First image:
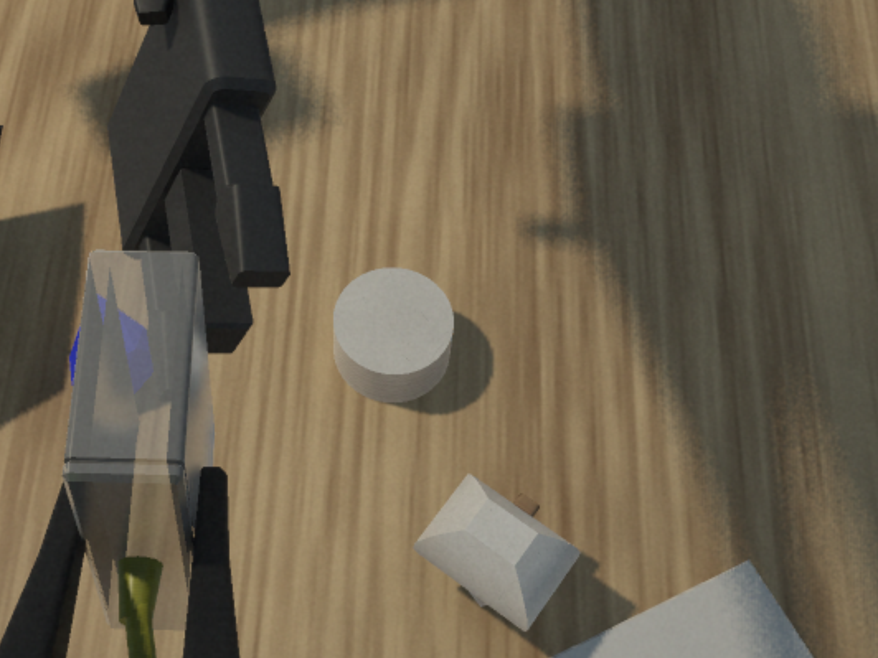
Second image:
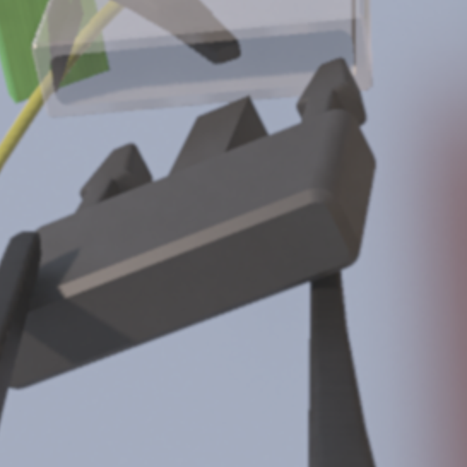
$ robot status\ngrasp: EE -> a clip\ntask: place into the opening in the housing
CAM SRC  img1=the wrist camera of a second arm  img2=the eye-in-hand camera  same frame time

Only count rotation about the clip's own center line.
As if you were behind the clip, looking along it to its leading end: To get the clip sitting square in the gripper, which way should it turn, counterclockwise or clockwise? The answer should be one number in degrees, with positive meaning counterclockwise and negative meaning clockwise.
-26
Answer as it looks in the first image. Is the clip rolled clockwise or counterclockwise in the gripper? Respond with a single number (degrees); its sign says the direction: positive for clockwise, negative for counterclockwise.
26
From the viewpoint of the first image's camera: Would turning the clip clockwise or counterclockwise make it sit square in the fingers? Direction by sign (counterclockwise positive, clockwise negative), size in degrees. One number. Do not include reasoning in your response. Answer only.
26
